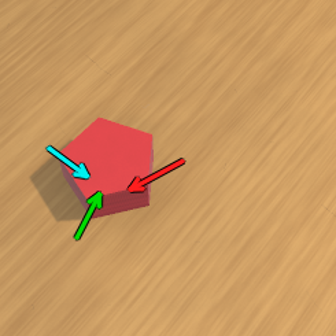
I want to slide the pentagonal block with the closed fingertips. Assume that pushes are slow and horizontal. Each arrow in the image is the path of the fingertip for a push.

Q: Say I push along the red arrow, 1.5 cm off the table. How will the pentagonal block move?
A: It slides, and turns clockwise by about 35° (seen from above).
